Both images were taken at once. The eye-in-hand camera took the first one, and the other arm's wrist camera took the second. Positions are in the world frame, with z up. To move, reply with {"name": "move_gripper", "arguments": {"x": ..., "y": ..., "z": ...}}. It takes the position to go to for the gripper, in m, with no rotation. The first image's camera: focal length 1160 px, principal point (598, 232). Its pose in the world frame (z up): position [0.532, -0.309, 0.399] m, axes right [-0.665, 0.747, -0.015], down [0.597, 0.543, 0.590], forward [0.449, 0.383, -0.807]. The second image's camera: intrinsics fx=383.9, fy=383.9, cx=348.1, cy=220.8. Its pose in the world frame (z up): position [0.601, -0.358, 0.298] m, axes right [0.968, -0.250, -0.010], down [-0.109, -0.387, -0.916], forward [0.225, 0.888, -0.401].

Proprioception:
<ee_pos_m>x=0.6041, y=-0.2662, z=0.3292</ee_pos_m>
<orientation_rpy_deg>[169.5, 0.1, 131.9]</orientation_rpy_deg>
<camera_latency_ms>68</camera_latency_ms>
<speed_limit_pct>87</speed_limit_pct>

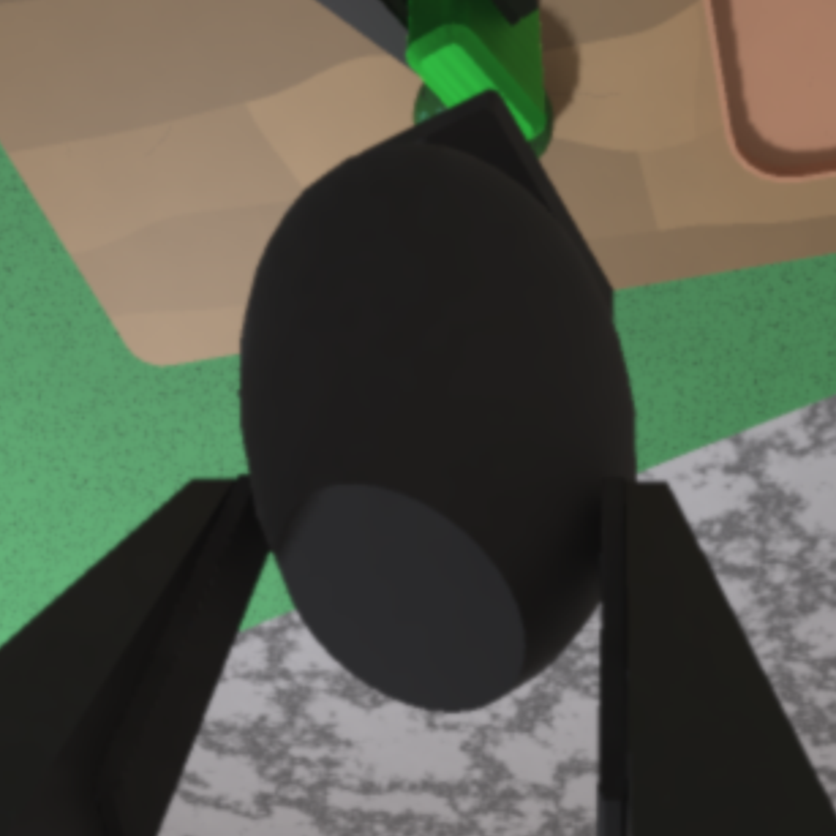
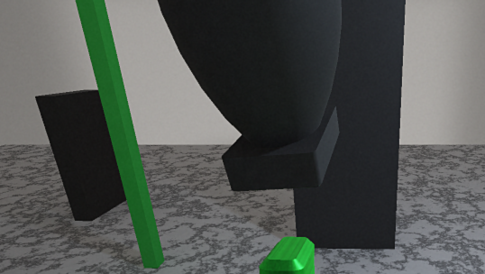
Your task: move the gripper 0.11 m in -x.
{"name": "move_gripper", "arguments": {"x": 0.4941, "y": -0.2662, "z": 0.3292}}

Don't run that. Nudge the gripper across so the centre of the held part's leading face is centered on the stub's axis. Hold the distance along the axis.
{"name": "move_gripper", "arguments": {"x": 0.6024, "y": -0.2697, "z": 0.3299}}
